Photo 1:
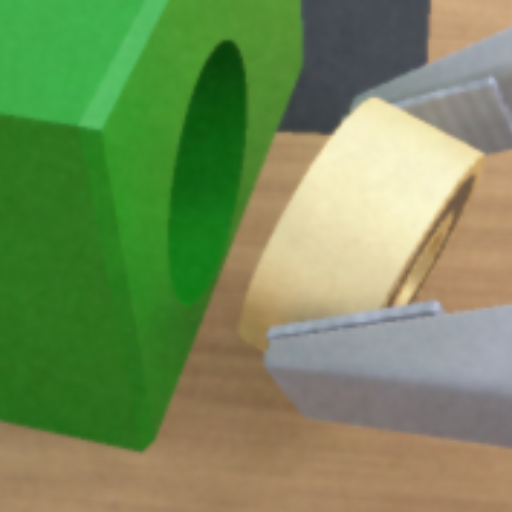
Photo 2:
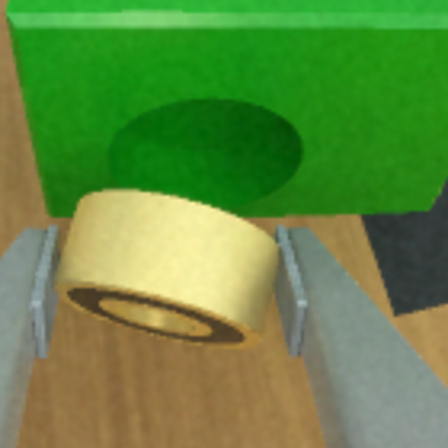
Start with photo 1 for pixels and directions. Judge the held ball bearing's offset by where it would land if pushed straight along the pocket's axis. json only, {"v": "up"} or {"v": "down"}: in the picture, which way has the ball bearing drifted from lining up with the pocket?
{"v": "down"}

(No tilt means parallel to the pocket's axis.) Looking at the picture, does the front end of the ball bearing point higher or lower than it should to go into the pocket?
higher

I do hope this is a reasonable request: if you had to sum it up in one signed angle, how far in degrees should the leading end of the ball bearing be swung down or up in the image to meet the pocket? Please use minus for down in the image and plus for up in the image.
-19°

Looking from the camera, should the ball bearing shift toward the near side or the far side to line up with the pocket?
Far side

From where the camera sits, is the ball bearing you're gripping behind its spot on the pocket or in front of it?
In front

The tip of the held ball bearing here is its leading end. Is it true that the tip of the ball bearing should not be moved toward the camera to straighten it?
No
